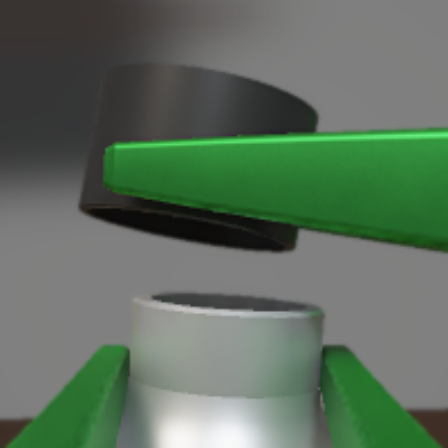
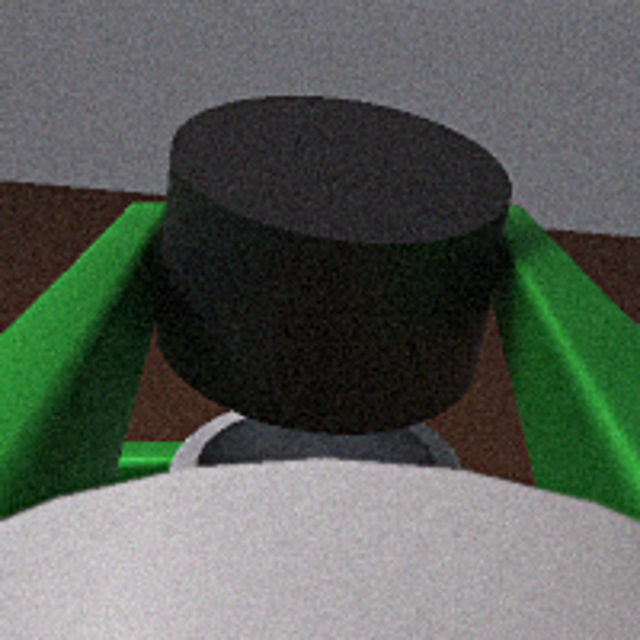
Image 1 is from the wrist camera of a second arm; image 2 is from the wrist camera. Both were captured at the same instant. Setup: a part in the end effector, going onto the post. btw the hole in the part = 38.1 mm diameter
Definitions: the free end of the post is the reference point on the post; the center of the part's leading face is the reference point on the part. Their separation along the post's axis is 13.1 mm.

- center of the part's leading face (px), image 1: x=187, y=230
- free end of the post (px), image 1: x=228, y=301
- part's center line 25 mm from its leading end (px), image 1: x=210, y=103
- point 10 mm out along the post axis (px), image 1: x=232, y=249
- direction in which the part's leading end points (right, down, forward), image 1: [-0.18, 0.98, -0.05]
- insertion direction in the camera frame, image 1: [-0.06, 0.99, 0.08]
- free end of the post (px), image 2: x=315, y=462
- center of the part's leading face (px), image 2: x=316, y=337
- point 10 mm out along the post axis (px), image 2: x=315, y=390
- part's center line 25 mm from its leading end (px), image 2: x=341, y=162
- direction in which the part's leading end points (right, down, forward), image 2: [-0.12, 0.91, 0.38]
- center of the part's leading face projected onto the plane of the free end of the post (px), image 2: x=316, y=428
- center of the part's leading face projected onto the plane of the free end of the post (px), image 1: x=183, y=299
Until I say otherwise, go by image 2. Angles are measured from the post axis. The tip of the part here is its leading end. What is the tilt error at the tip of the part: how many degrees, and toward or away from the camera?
7° away from the camera
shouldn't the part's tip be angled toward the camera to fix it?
yes
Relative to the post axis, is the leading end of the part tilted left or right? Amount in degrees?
left, 7 degrees
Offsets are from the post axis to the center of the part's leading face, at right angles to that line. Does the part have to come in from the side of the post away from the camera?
Yes
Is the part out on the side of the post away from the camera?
Yes
